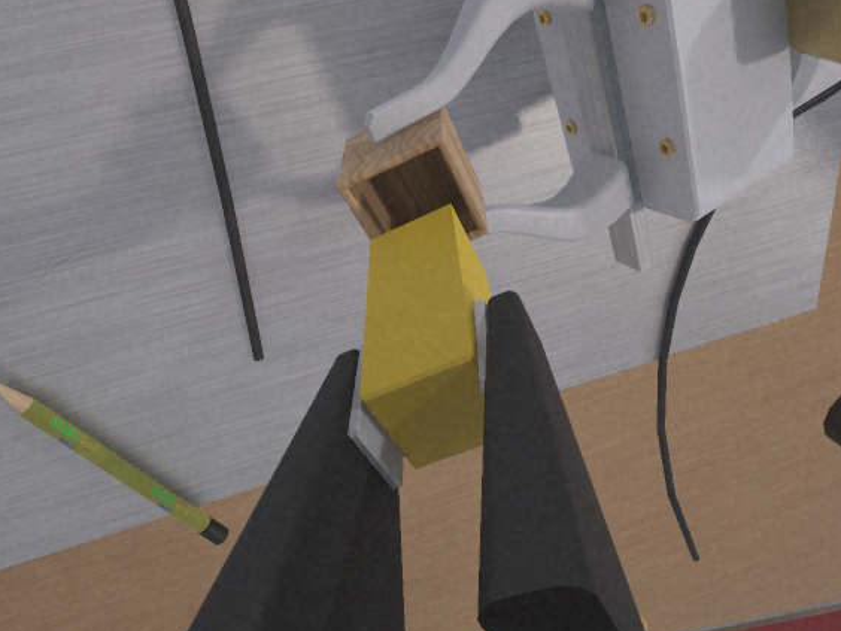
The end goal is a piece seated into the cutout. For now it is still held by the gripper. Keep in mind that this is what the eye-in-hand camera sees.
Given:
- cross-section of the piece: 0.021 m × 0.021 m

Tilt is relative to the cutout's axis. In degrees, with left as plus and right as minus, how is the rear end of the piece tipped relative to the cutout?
-2°
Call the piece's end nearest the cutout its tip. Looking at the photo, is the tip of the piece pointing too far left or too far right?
It's pointing too far left.
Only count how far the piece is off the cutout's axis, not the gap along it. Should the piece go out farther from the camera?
No
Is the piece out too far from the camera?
Yes
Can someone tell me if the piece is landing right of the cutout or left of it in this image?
It's landing right of it.
